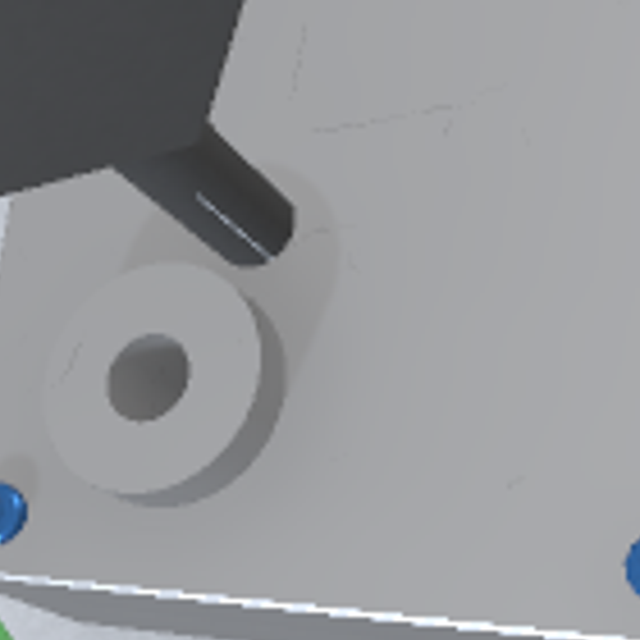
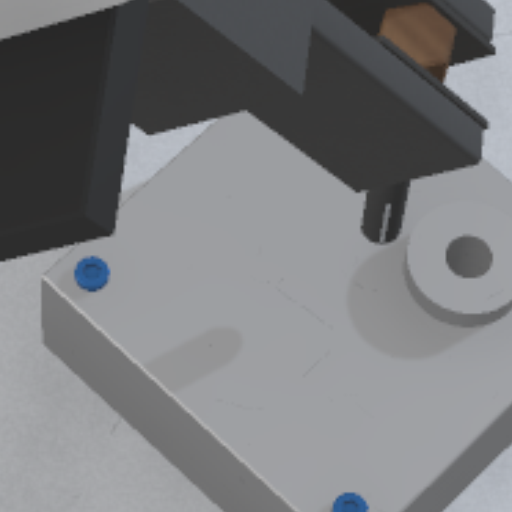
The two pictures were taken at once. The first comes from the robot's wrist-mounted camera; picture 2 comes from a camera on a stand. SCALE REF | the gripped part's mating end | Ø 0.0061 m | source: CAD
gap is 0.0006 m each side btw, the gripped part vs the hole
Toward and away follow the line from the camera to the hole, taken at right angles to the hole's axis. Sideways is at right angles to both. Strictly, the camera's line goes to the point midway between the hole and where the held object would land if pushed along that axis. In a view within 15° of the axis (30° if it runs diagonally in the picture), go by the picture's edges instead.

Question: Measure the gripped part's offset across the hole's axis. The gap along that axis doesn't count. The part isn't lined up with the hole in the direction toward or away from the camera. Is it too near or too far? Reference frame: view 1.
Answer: Too near
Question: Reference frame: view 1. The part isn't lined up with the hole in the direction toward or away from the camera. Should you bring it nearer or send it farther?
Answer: Farther
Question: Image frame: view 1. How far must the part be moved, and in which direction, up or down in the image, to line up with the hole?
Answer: 13 mm down
